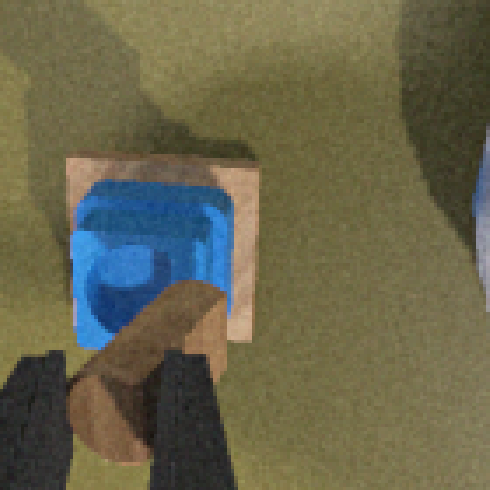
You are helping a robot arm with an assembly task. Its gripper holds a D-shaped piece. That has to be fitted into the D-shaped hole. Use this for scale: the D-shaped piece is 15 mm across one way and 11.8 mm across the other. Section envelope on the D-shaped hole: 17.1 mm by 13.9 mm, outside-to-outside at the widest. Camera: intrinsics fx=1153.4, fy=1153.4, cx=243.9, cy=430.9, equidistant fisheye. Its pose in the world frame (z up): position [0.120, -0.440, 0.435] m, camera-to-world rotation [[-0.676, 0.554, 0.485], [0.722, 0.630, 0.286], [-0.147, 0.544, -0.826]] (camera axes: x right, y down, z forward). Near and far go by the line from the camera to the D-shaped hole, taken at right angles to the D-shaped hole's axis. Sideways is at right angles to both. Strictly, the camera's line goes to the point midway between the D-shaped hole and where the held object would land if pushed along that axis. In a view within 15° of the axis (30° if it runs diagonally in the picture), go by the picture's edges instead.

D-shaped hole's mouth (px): (138, 295)
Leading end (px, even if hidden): (203, 323)
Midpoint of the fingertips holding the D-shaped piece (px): (118, 399)
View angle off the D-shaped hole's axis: 29.8°
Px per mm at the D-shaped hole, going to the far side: 5.6
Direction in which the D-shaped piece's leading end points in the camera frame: [0.38, -0.50, 0.78]
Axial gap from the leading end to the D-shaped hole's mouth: 9.2 mm
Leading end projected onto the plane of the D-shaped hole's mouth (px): (214, 295)
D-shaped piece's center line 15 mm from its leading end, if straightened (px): (183, 374)

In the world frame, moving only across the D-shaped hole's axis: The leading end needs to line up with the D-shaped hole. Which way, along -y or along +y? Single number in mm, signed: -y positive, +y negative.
8.3

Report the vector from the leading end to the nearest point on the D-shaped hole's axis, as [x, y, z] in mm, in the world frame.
[8.8, -8.3, 0.0]

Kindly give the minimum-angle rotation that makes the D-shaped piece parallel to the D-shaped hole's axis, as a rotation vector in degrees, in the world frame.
[-11, -9, 0]

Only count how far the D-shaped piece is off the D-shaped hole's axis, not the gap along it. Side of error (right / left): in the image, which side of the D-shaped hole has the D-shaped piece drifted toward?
Right

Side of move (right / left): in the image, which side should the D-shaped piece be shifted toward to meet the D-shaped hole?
Left

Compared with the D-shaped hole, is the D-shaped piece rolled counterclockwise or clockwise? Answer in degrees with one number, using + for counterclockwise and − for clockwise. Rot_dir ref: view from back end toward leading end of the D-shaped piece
1.6

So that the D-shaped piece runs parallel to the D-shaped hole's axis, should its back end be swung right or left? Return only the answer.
Right

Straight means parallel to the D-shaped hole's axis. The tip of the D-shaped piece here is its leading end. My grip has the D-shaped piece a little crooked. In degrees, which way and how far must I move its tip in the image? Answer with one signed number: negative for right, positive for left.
12.8°

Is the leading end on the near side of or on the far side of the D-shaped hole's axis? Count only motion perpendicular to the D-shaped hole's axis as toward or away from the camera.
Near side

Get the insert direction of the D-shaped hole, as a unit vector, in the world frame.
[0.00, 0.00, -1.00]
